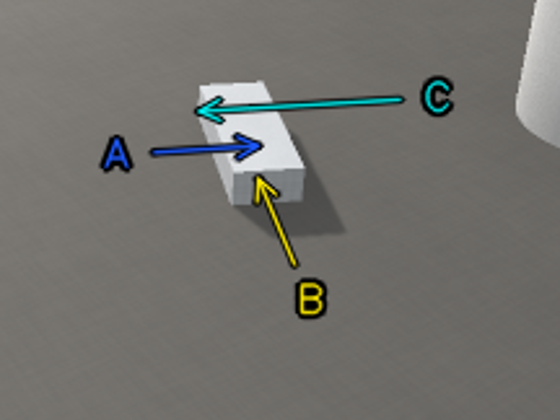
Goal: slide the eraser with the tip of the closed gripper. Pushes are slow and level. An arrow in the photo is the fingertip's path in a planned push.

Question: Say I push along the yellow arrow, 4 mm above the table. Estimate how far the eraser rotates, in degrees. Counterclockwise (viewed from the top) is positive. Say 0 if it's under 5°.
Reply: 0
